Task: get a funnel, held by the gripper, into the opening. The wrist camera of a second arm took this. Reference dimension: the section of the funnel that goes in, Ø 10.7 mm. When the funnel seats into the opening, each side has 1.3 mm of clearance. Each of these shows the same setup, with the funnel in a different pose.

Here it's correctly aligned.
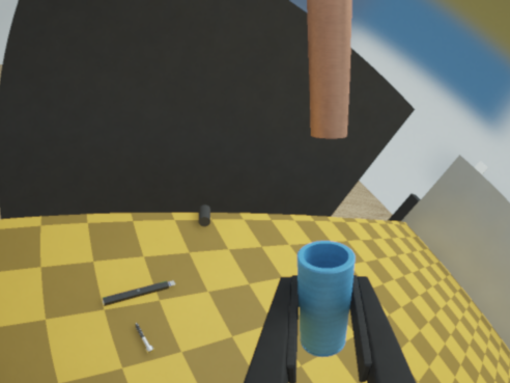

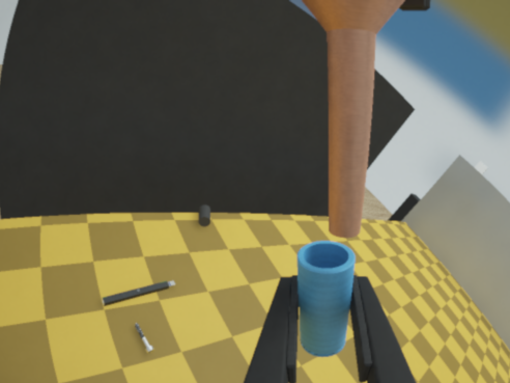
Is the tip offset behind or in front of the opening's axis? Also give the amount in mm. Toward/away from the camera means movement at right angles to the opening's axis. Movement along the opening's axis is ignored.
in front, 1.1 mm
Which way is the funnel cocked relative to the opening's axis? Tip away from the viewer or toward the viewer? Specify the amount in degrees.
0°
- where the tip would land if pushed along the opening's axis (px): x=342, y=258

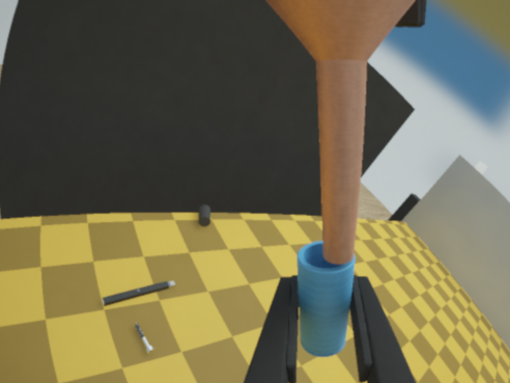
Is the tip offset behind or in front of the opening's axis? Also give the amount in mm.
in front, 2.6 mm
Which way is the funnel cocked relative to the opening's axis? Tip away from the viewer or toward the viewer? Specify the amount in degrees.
away, 2°
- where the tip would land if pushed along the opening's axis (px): x=338, y=260

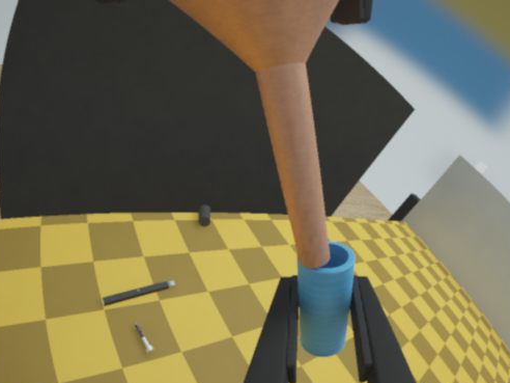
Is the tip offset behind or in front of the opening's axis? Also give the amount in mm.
in front, 3.6 mm
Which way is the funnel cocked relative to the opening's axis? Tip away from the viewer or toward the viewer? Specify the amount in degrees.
away, 1°
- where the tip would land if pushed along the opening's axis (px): x=314, y=261

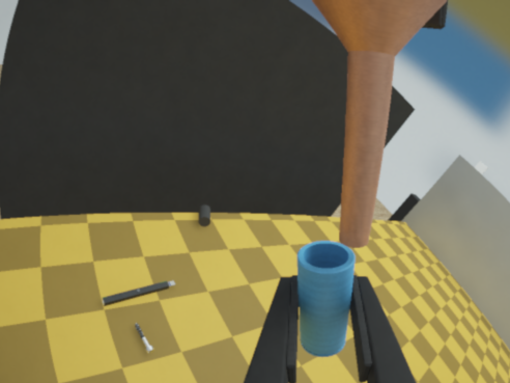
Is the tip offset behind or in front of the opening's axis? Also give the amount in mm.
behind, 1.7 mm
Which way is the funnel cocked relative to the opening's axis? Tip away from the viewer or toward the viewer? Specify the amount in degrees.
away, 1°
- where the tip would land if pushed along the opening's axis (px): x=352, y=253

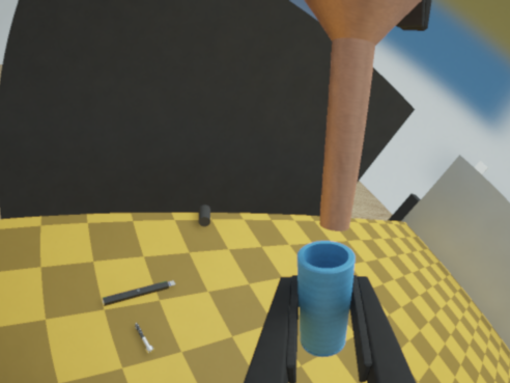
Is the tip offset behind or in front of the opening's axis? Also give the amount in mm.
behind, 2.9 mm
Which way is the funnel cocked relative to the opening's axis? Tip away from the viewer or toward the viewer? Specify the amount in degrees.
toward, 5°
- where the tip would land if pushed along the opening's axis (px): x=333, y=249

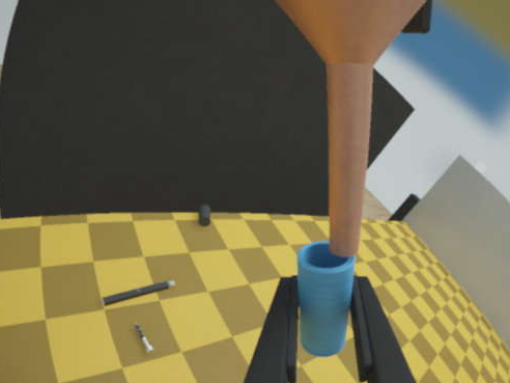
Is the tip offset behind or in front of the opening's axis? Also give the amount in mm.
behind, 1.4 mm
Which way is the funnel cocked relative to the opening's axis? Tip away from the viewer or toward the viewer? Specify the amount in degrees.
0°
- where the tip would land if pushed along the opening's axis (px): x=343, y=253

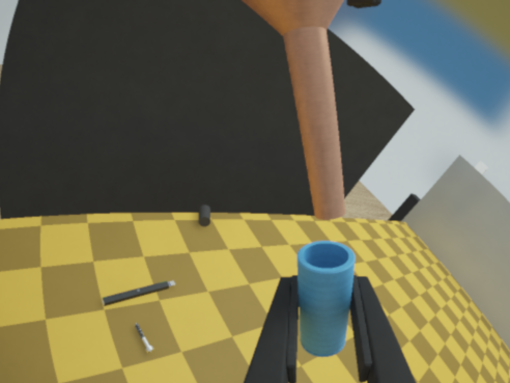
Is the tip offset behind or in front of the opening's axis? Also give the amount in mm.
behind, 3.7 mm
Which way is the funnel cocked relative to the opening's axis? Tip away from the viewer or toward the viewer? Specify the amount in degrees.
toward, 4°
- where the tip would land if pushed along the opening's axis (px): x=328, y=248
